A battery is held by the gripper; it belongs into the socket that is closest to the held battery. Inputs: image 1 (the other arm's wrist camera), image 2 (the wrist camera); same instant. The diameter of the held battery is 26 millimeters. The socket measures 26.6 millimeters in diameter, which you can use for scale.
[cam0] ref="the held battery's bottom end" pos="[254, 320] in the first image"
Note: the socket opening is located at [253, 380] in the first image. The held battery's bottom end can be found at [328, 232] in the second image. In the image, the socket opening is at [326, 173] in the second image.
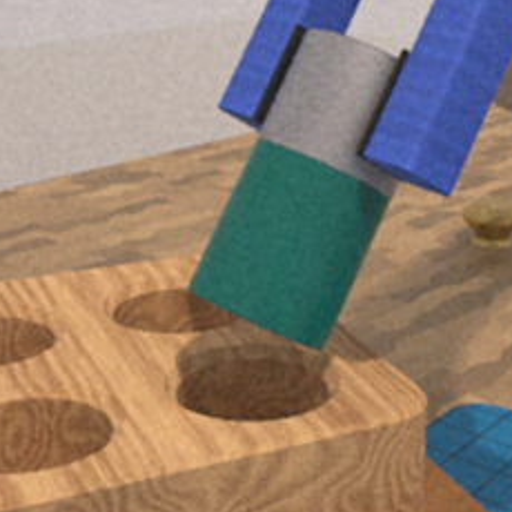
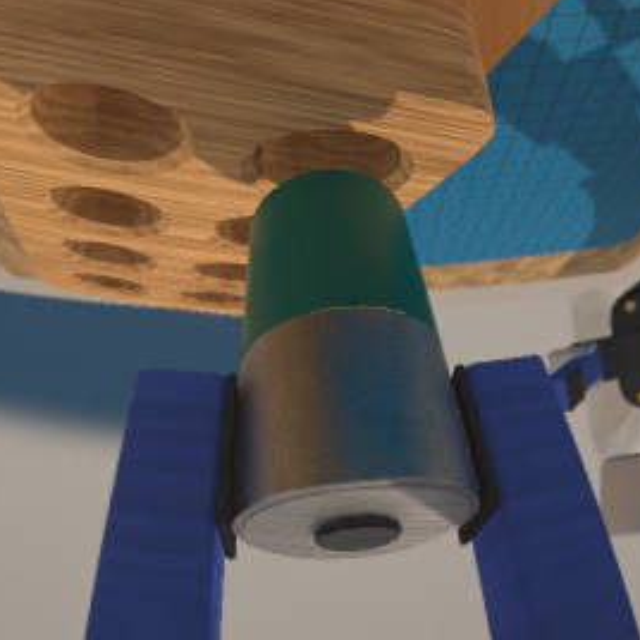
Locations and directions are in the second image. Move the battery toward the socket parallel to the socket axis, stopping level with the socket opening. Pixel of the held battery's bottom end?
[327, 172]

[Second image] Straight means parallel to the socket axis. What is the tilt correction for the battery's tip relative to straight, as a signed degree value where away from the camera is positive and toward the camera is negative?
-31°

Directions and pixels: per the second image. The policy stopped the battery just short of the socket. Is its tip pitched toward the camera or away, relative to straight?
Its tip is pitched away from the camera.

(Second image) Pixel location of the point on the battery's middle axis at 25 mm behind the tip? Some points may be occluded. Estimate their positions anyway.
[340, 352]

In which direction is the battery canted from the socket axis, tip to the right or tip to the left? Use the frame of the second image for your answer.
Left

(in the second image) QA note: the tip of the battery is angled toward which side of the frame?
Left

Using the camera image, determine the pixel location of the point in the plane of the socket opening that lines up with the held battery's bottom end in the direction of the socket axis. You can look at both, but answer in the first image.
[254, 380]

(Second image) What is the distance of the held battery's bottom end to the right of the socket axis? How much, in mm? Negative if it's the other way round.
0

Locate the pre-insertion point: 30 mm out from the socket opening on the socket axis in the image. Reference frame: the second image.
[326, 346]

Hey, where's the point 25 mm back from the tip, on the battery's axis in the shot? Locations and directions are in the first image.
[315, 188]

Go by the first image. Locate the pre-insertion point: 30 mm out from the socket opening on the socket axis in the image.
[254, 214]
